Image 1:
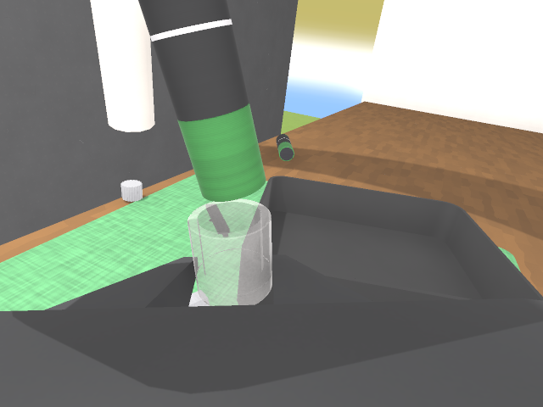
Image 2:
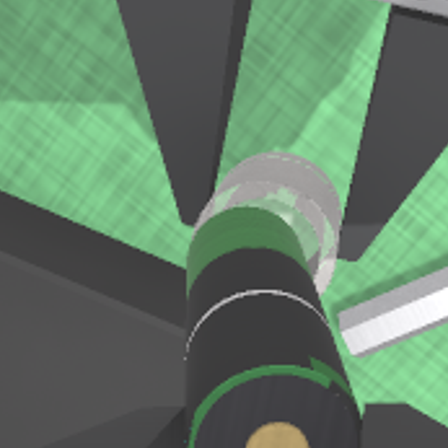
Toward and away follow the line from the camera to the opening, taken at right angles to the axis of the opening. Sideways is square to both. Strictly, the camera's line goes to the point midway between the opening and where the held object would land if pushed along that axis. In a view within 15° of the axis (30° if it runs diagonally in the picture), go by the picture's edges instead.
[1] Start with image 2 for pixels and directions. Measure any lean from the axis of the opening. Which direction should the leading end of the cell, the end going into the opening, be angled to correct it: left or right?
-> right

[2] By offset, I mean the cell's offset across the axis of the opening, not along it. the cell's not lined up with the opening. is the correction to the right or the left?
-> to the right

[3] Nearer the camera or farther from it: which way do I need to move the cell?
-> Farther from it.
